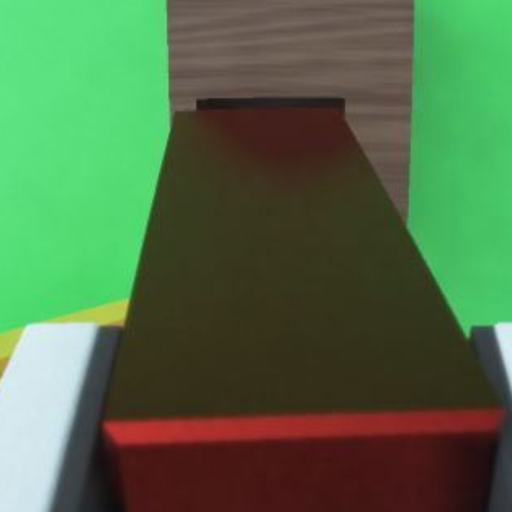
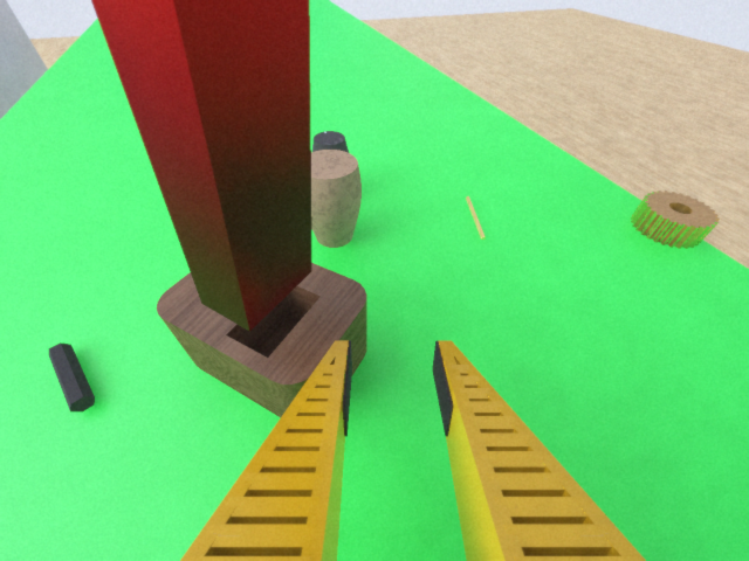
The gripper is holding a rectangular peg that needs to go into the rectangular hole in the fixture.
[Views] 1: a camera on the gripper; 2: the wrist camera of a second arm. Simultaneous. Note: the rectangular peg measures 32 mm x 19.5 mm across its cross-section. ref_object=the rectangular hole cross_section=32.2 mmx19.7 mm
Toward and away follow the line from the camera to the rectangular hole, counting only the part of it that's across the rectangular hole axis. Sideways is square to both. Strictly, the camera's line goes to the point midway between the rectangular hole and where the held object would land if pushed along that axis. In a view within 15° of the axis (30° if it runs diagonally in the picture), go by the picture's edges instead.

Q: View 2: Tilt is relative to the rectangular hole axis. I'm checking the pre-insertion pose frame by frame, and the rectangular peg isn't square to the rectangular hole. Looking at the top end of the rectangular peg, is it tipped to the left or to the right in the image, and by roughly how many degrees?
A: To the right, about 6°

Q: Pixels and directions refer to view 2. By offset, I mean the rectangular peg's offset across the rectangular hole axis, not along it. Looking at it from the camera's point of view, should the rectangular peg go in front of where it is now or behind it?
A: behind

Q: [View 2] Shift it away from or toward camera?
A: Away
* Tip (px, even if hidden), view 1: (257, 154)
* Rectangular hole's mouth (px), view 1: (270, 141)
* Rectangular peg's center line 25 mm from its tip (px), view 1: (261, 189)
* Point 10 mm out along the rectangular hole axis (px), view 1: (269, 149)
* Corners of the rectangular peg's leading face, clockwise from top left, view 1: (181, 115), (331, 112), (330, 193), (184, 197)
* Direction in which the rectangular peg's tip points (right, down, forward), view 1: [-0.07, -0.53, 0.84]
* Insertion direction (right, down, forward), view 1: [0.00, -0.46, 0.89]
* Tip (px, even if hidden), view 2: (261, 288)
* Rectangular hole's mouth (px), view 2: (275, 314)
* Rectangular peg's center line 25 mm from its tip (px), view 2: (251, 230)
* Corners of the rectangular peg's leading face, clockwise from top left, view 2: (208, 305), (270, 255), (307, 274), (250, 329)
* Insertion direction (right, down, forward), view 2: [-0.01, 0.68, 0.73]
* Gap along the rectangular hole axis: 1.72 cm
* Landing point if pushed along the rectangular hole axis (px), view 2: (271, 318)
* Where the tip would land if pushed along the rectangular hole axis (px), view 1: (260, 141)
